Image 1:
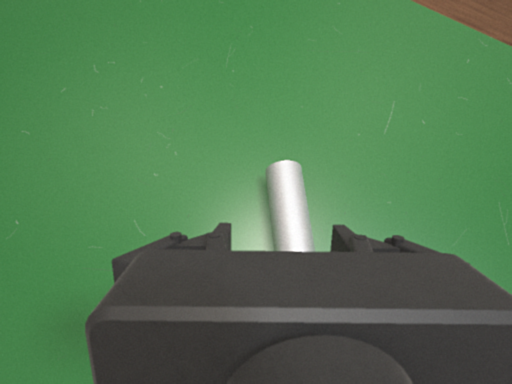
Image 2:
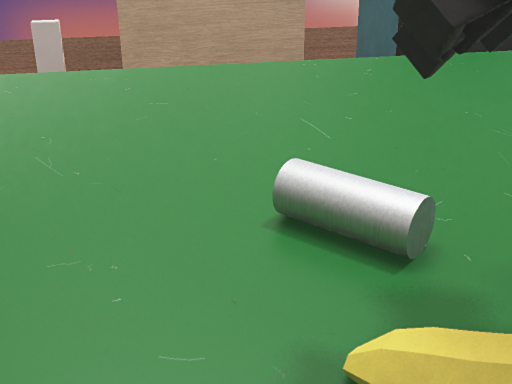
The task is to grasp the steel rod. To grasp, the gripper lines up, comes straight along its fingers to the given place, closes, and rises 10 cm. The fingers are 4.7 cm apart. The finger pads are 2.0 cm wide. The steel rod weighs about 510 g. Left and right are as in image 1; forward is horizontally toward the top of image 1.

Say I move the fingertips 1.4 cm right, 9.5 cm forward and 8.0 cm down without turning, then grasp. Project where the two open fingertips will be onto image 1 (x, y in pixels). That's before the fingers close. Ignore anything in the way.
(256, 156) and (311, 157)

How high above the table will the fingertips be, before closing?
3.3 cm

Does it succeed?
No

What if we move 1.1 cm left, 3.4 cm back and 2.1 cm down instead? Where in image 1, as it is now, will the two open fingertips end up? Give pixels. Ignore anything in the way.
(209, 321) and (305, 322)
